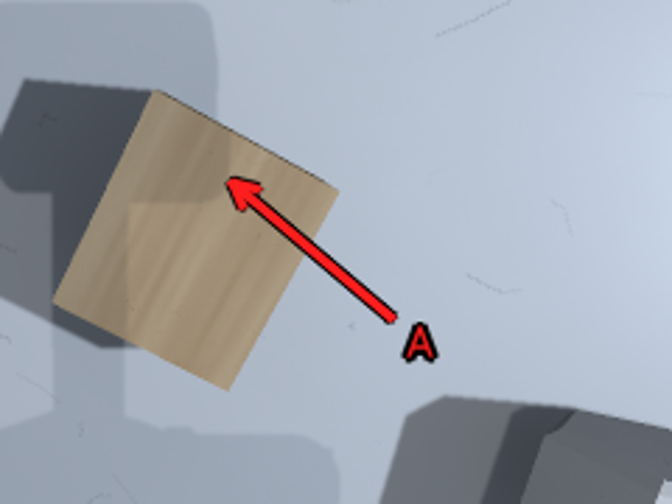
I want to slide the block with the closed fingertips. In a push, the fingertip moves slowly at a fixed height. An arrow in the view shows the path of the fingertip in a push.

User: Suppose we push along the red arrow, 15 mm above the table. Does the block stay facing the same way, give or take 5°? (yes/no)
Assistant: no
